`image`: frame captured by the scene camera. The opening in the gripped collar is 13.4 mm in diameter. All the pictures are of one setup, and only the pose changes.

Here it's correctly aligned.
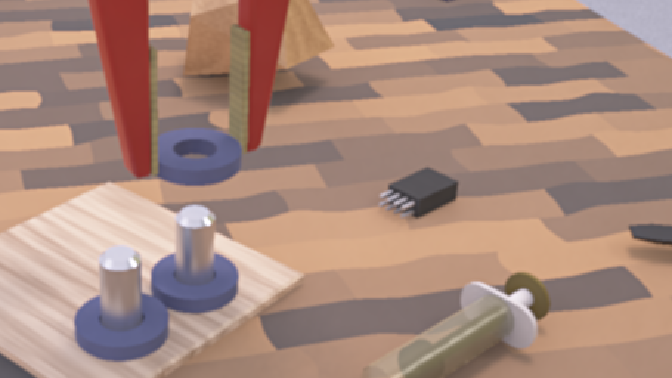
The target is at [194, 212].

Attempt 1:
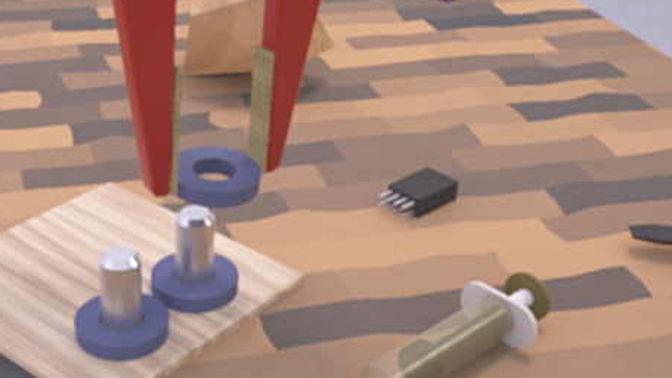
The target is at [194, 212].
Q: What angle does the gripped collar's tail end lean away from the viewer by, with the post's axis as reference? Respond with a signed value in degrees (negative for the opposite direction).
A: -1
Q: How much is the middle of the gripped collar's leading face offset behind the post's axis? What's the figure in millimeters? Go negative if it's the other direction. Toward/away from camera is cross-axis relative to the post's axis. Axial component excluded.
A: -4.6
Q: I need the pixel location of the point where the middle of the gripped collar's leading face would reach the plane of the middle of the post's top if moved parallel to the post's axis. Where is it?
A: [212, 220]
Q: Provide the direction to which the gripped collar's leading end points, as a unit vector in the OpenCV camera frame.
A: [-0.08, 0.90, 0.42]

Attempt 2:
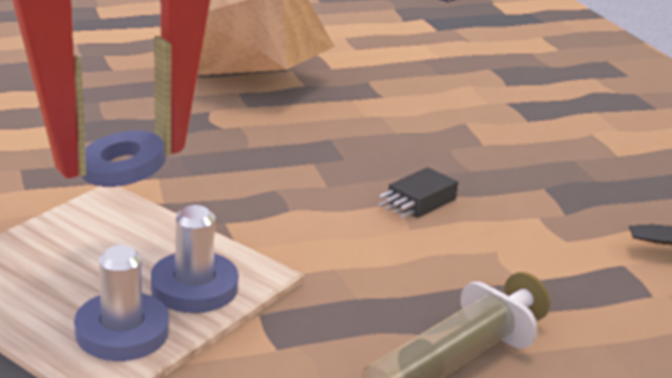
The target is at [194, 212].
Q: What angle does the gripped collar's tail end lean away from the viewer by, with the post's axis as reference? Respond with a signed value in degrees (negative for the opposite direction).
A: 0
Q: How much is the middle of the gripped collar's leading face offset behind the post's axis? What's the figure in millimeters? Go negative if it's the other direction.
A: +22.9
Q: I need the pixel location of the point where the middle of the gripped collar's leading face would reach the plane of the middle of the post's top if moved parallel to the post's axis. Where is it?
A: [124, 178]
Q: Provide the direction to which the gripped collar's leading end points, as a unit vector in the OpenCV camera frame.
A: [0.16, 0.89, 0.42]

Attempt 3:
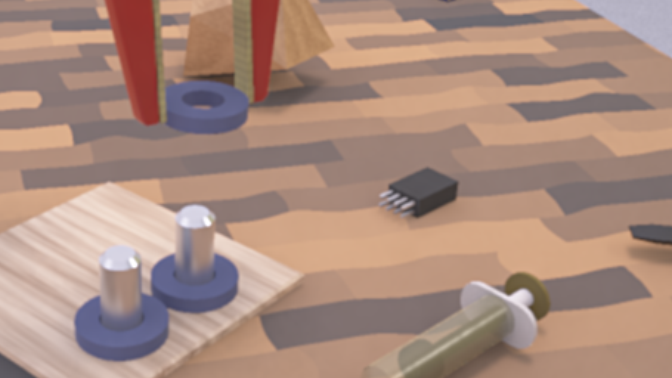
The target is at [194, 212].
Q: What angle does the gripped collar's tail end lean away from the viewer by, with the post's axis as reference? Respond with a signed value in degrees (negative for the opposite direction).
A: 0
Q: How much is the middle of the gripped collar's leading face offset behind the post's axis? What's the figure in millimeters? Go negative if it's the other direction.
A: +11.6
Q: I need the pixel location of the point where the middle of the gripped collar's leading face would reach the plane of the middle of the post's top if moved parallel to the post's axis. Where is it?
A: [201, 194]
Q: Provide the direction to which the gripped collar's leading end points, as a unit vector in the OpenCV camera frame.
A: [-0.05, 0.91, 0.40]

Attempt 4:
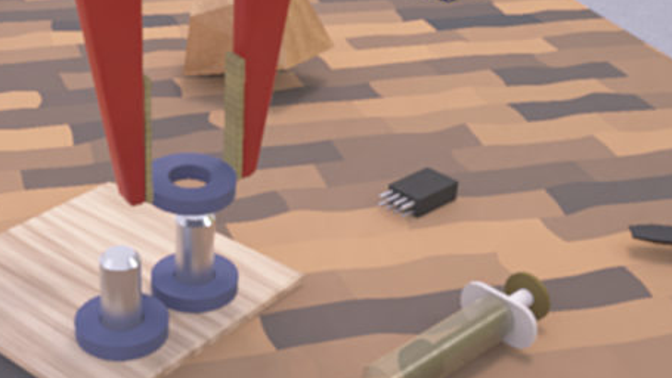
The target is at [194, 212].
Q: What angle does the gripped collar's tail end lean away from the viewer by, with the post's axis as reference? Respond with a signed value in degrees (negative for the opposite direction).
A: -3
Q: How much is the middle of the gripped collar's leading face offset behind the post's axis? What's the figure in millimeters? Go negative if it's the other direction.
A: -3.9
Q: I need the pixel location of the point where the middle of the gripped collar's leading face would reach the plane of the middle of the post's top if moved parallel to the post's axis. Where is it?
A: [189, 218]
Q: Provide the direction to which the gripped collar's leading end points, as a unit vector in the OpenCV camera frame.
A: [-0.05, 0.89, 0.45]

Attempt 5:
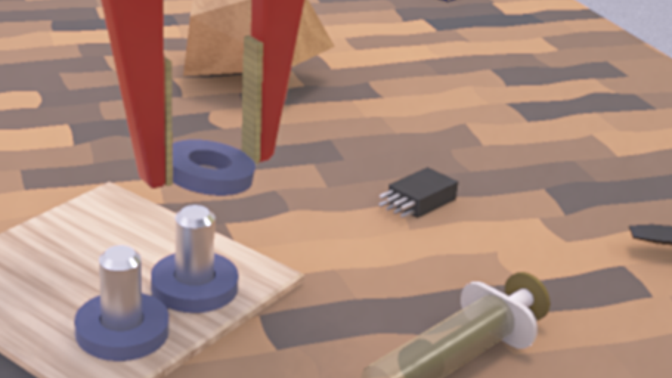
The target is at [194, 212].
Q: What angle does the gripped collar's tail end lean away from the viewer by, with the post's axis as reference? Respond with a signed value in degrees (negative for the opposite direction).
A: +3
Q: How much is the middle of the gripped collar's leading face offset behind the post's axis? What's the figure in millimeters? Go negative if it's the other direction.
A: +0.1
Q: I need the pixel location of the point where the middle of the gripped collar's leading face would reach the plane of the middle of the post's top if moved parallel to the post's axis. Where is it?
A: [206, 212]
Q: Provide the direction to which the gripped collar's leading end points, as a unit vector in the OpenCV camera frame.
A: [-0.17, 0.92, 0.35]

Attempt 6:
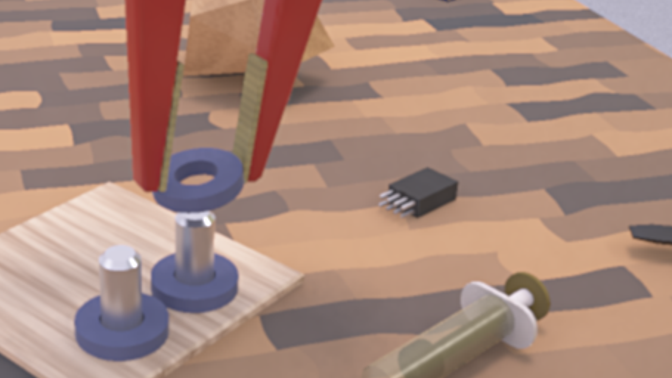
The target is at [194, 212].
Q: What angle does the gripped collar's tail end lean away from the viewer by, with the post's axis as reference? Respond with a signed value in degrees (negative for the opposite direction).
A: -4
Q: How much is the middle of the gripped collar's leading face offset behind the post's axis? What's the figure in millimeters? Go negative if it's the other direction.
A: -2.4
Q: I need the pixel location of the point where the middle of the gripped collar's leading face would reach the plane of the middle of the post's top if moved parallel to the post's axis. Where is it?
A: [198, 216]
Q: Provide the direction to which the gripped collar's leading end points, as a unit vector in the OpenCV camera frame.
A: [0.12, 0.87, 0.47]
